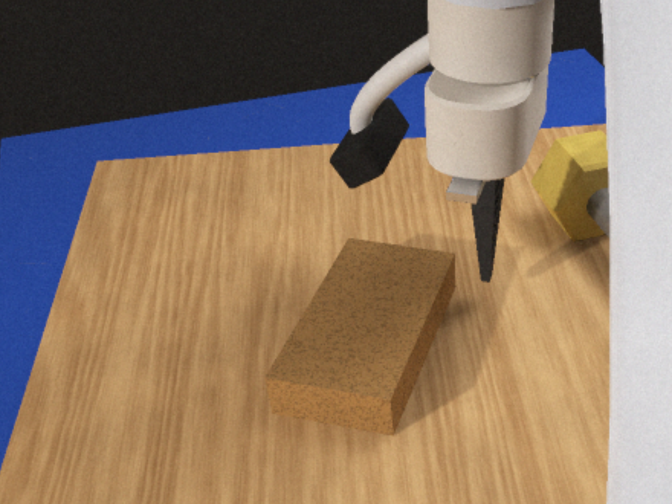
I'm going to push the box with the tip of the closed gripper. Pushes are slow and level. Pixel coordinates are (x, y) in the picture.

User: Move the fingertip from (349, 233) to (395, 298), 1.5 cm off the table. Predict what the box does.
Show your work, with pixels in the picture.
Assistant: In the picture, it goes mostly down.
The center of mass is at (369, 328).
The push's line passes right of the center of mass.
Pushing down, right of the center of mass, turns it clockwise.
Answer: It slides, and turns clockwise by about 10° (seen from above).
